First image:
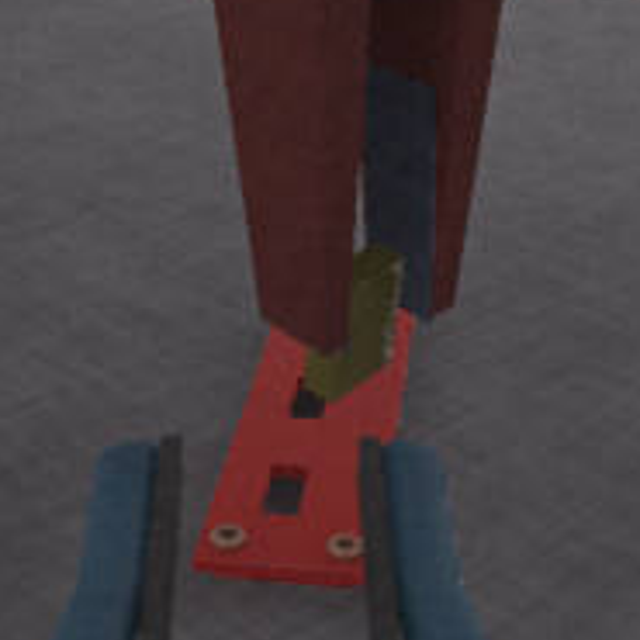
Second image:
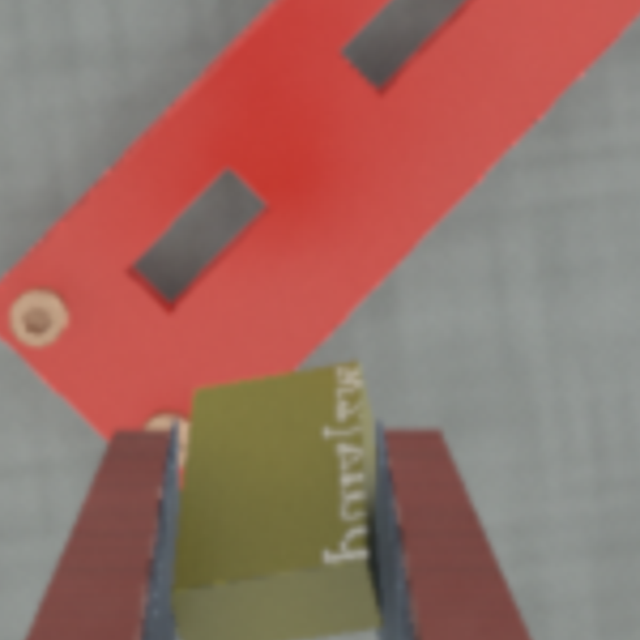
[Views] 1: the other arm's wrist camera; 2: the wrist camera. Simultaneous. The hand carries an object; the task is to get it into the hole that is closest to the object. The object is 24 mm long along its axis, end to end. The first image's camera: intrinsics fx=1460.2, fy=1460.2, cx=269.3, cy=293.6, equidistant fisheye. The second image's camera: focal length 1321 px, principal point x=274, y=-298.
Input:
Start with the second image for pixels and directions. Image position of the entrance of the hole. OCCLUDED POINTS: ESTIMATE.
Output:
x=198, y=240
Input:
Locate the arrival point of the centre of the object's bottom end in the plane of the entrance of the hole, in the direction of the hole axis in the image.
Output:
x=278, y=292
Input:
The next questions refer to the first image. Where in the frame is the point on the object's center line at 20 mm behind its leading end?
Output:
x=358, y=285
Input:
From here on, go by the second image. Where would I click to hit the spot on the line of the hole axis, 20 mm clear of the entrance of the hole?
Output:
x=190, y=320
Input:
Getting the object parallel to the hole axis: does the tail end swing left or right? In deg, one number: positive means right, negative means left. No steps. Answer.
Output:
3
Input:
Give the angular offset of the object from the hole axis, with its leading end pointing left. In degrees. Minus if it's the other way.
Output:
-3
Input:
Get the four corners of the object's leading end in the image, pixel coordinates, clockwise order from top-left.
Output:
x=194, y=388, x=358, y=359, x=373, y=418, x=209, y=446
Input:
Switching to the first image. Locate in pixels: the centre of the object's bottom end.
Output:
x=347, y=374
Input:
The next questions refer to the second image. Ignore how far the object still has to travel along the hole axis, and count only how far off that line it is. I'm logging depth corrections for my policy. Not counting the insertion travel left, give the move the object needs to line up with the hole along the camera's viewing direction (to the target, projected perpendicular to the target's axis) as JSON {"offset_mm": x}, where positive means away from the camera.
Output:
{"offset_mm": -6.1}
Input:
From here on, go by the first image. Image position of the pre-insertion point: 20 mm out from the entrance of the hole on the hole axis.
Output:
x=285, y=396
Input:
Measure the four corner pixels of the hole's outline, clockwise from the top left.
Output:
x=272, y=463, x=310, y=466, x=297, y=516, x=258, y=512
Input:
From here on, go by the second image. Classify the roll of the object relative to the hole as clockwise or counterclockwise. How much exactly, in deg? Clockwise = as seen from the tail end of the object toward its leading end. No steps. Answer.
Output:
Clockwise, 33°
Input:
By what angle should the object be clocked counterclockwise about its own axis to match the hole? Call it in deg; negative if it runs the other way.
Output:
33
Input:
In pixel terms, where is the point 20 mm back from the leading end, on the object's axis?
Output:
x=276, y=572
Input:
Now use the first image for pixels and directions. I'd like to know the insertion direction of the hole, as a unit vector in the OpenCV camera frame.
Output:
[0.00, 0.90, 0.43]
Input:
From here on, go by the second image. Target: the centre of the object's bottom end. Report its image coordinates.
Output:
x=283, y=403
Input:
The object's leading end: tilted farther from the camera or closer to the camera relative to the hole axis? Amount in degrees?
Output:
Closer, 11°
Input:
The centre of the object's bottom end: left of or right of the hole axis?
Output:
Right
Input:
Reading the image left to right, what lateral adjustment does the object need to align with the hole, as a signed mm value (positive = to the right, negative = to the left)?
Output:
-9.5 mm
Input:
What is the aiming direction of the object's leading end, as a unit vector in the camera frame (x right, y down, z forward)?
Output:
[0.04, -0.19, 0.98]
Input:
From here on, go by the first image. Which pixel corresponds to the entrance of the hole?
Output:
x=284, y=489
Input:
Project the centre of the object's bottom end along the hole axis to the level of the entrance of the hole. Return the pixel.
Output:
x=344, y=487
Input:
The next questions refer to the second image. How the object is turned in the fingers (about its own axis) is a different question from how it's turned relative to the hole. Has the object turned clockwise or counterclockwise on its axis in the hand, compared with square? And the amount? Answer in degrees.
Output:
Counterclockwise, 13°
